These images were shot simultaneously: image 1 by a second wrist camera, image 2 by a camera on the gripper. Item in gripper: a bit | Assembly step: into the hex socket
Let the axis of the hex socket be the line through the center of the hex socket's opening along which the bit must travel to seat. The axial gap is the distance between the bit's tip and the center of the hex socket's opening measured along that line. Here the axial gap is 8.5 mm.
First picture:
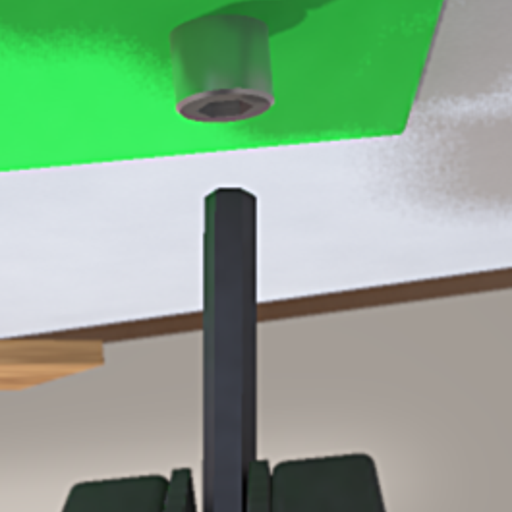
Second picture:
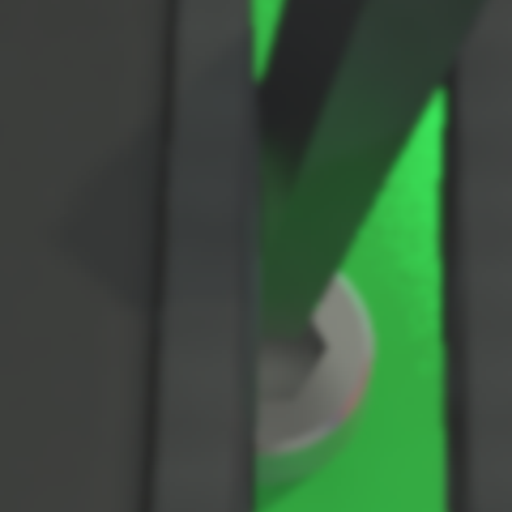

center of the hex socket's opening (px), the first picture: x=225, y=108
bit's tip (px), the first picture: x=230, y=194
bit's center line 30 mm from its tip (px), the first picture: x=229, y=488
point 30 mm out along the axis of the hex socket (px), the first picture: x=251, y=405
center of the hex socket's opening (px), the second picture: x=264, y=345
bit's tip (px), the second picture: x=267, y=284
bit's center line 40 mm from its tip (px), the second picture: x=365, y=48
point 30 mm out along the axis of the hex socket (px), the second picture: x=249, y=145
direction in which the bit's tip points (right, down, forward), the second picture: [-0.10, 0.19, 0.98]
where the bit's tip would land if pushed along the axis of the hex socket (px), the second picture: x=270, y=331
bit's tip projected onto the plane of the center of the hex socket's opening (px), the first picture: x=223, y=110
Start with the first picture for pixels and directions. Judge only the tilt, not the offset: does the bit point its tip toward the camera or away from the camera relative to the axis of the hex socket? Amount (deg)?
away, 5°
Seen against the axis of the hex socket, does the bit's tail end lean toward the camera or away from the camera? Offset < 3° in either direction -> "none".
toward
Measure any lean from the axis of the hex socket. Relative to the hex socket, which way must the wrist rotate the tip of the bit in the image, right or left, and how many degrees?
Left, 5 degrees
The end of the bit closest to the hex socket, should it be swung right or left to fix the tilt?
It should be swung left.
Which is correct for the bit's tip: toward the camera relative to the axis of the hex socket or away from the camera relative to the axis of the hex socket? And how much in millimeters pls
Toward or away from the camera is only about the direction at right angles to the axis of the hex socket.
away, 0.7 mm
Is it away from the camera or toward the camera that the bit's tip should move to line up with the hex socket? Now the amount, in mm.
toward, 0.7 mm
